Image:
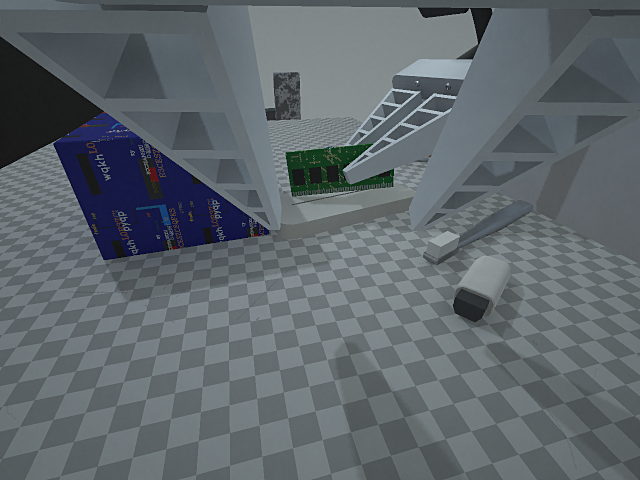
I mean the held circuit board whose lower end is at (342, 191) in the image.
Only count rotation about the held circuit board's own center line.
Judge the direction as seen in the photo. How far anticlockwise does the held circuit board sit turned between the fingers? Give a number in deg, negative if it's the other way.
-27
